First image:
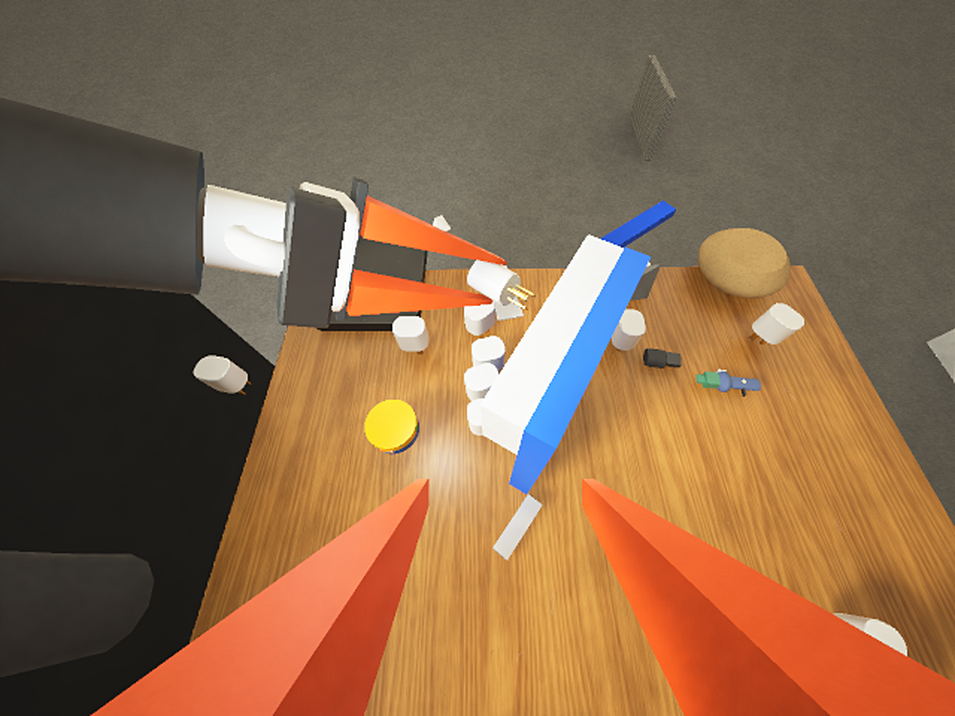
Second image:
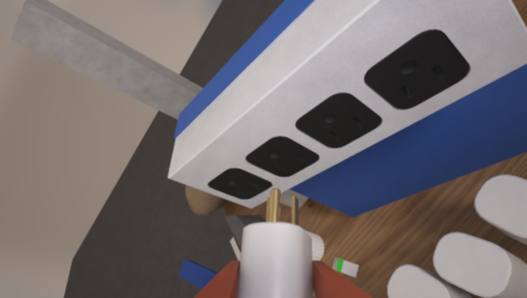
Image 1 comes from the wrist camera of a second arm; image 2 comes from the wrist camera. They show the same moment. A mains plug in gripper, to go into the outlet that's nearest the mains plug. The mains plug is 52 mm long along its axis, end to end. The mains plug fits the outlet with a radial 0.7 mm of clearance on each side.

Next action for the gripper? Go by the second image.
Tilt the mains plug's tail end 4 degrees right and 6 degrees closer to the camera, pivoting on its leading end. Roll it 29 degrees counterclockwise, as seen from its tail end. Move the mains plug 2 mm right and 2 mm closer to the camera. Then guide it straight in.

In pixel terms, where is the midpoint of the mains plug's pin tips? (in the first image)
(529, 301)

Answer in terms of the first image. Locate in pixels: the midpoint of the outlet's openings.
(549, 313)

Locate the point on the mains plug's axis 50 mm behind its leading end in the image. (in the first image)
(480, 273)

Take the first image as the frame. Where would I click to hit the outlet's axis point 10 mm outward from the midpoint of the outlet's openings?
(537, 308)

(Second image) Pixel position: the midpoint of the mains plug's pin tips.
(279, 194)

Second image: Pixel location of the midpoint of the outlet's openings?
(282, 159)

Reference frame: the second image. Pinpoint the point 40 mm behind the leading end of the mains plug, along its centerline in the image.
(276, 284)

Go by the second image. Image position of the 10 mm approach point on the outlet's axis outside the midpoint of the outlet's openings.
(283, 175)

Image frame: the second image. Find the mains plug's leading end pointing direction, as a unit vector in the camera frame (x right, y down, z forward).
[0.06, -0.87, 0.49]

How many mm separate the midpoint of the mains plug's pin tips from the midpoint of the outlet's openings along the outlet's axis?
19 mm

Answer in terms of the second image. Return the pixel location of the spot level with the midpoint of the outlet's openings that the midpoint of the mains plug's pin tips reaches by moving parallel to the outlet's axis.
(278, 161)

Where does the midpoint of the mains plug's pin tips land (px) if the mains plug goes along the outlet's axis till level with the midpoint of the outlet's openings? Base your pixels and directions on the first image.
(550, 310)
